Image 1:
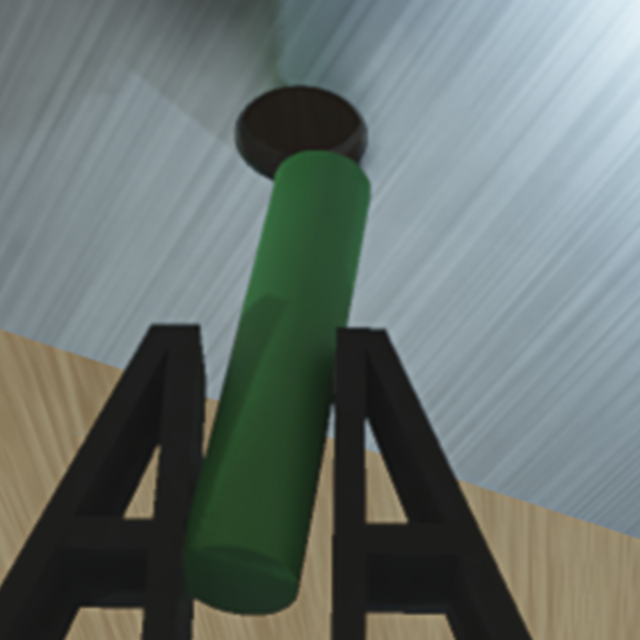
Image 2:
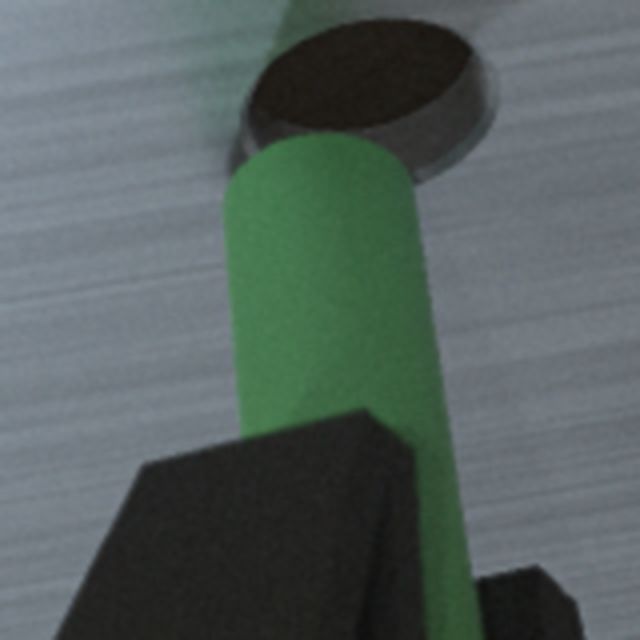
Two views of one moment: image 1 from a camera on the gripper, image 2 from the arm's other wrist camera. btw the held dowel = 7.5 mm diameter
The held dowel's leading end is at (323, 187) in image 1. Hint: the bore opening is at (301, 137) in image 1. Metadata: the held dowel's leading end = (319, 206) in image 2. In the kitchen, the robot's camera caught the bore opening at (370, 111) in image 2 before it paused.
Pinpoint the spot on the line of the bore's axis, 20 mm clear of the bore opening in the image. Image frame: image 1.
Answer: (293, 335)
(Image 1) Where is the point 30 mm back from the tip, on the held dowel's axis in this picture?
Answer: (252, 513)
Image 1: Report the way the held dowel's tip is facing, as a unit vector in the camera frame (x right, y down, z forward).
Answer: [0.15, -0.68, 0.72]
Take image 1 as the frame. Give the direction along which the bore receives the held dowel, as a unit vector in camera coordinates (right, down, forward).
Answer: [0.01, -0.68, 0.73]
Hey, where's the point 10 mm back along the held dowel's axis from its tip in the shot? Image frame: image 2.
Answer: (340, 393)
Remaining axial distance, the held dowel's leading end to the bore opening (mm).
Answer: 1.6 mm
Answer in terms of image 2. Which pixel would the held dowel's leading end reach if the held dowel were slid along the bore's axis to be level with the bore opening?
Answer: (312, 174)
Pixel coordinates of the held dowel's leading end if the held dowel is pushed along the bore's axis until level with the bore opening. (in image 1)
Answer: (323, 172)
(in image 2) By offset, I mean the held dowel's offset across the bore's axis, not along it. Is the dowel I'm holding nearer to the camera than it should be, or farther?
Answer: It's farther than it should be.
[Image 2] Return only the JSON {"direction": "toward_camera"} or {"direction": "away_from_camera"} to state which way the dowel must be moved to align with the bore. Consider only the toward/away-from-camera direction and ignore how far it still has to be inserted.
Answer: {"direction": "toward_camera"}
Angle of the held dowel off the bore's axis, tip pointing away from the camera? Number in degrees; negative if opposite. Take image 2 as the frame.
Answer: 7
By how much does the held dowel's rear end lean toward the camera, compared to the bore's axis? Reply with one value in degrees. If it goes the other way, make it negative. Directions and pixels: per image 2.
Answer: 7
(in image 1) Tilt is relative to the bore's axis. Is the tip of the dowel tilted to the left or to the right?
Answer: The tip is tilted to the right.
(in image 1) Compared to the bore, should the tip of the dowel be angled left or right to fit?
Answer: Left.
